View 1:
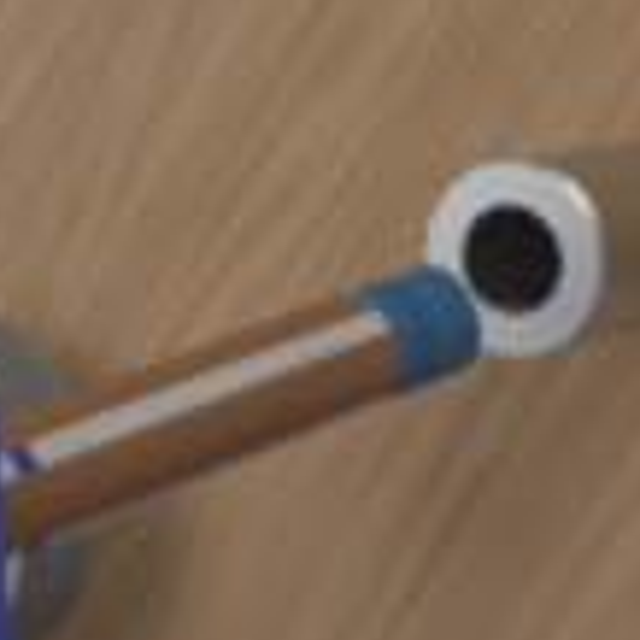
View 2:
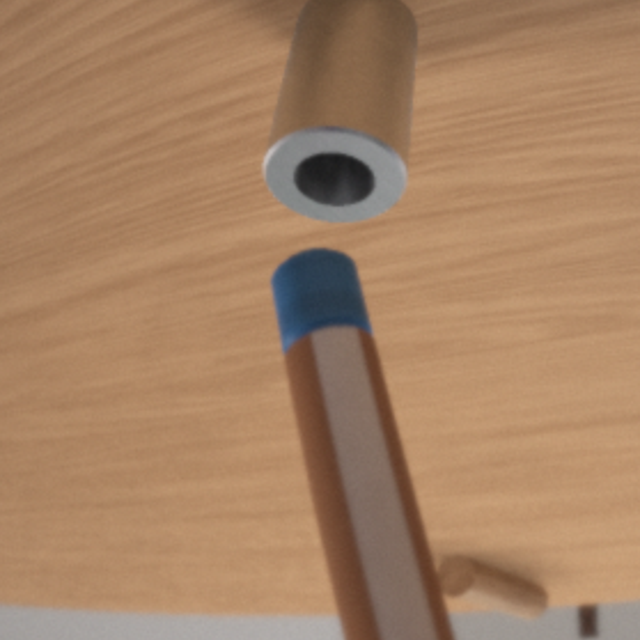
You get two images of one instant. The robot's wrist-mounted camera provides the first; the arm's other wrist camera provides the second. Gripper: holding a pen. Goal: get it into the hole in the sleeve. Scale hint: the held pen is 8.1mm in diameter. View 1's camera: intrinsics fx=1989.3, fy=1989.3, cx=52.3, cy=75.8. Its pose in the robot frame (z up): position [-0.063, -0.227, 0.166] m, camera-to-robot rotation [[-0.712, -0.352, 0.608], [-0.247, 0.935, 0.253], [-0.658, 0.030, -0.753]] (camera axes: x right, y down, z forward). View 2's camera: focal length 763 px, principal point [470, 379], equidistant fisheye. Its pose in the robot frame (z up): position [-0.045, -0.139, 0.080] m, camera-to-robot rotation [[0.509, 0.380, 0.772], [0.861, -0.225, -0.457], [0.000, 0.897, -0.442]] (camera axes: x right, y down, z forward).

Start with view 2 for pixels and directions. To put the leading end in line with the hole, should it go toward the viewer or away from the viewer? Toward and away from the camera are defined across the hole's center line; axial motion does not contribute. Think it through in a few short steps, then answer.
View 2: leading end at [312, 268], hole at [334, 180]
View 1: leading end at [446, 314], hole at [510, 259]
Let g be the gap along the axis, d the offset away from view 2's camera, and s the offset to the right in view 2
s ≈ -1.0 mm
In view 2 it looks 8.4 mm out along the axis: 0.76 g + 0.65 d + 0.01 s = 8.4
In view 1 it looks 3.0 mm across the axis (down is positive): -0.98 d + 0.19 s = 3.0
Solving: g = 13.8 mm, d = -3.3 mm
Answer: Away
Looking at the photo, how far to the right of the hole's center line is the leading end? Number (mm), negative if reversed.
-1.0
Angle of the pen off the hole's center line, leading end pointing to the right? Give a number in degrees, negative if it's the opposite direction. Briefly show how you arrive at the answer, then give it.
Leading end at [312, 268]
30 mm back along its center line: [384, 581]
If it were straight, that would be at [280, 592]
The difference has a component of 102.3 px to the right
At about 12.87 px/mm, that's 102.3 / 12.87 = 7.9 mm
Its rear end leans asin(7.9 / 30) = 15° that way, so its leading end points to the left
Answer: -15
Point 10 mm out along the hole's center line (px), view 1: [445, 272]
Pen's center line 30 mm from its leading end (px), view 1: [127, 441]
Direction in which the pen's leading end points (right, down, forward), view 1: [0.79, -0.20, 0.58]
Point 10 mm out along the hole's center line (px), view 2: [324, 255]
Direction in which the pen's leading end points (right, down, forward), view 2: [-0.27, -0.86, 0.42]
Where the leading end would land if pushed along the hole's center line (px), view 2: [327, 159]
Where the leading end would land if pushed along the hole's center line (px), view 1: [537, 293]
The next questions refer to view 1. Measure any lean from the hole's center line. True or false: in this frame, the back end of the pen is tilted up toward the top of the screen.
False
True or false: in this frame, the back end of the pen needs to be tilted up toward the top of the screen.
True
